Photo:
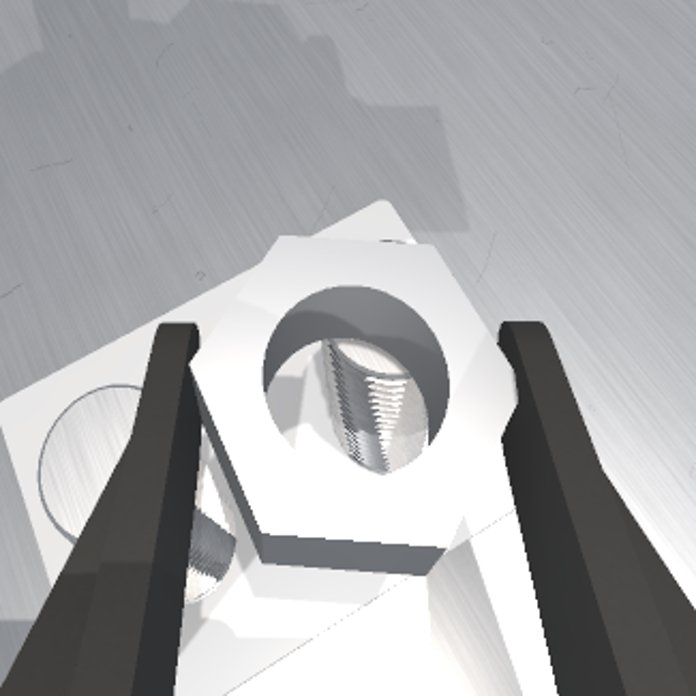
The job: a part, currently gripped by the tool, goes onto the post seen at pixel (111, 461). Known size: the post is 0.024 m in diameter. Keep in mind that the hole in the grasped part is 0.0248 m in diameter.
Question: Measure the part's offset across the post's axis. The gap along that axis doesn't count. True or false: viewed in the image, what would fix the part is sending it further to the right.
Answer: False
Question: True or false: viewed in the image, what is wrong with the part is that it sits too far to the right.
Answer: True
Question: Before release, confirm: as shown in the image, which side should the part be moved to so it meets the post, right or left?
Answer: Left
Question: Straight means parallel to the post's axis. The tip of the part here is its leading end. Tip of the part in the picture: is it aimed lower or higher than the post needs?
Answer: lower
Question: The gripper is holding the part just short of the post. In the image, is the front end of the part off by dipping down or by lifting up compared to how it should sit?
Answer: down
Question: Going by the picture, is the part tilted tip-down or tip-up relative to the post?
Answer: tip-down
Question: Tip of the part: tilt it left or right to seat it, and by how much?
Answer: Right by 5°
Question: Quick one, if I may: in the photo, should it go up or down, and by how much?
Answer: Down, 4.0 mm
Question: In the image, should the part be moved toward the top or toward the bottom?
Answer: Bottom
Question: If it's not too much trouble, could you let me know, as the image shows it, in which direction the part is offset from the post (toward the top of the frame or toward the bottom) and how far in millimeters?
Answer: Toward the top of the frame, 4.0 mm
